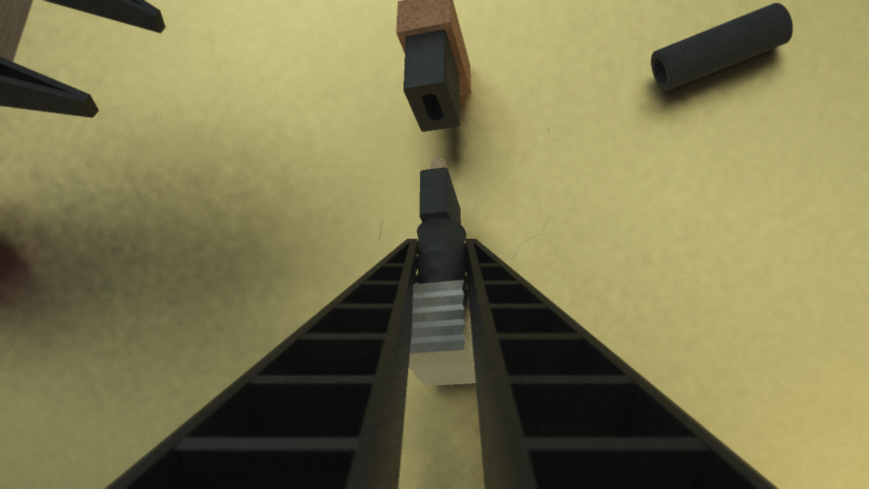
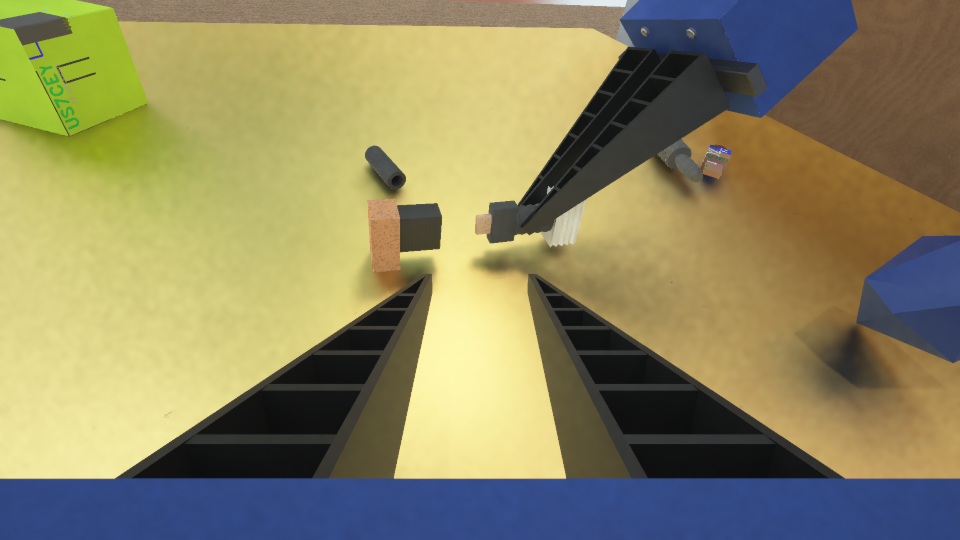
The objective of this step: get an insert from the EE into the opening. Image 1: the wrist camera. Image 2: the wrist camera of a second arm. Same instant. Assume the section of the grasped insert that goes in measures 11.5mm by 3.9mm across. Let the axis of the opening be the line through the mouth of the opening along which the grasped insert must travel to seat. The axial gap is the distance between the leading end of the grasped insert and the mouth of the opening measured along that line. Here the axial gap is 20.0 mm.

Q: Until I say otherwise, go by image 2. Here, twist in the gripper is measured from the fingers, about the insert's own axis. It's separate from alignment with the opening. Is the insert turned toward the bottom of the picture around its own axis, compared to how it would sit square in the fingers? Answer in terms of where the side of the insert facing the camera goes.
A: yes
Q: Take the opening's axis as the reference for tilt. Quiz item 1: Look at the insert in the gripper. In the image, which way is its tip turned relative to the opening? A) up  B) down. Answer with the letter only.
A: B
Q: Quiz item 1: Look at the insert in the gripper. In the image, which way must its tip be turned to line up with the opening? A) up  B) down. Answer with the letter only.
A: A
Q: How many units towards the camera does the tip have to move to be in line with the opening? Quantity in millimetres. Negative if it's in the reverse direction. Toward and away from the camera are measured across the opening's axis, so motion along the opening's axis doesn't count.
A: 2.9
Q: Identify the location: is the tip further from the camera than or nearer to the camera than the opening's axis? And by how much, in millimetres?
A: further, 2.9 mm
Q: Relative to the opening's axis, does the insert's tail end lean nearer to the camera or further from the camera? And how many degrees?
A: nearer, 0.5°
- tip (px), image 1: (441, 169)
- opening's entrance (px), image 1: (432, 108)
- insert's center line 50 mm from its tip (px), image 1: (442, 346)
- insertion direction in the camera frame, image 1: [0.00, -0.89, 0.46]
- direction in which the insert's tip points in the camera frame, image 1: [-0.01, -0.87, 0.49]
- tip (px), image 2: (476, 225)
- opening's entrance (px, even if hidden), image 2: (438, 226)
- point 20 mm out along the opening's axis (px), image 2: (477, 223)
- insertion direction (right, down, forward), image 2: [-0.96, 0.09, -0.27]
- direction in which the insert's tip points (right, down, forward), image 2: [-0.96, 0.13, -0.26]
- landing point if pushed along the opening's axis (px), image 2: (437, 227)
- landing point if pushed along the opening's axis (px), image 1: (441, 112)
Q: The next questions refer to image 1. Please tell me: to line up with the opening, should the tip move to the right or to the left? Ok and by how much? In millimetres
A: left, 2.4 mm
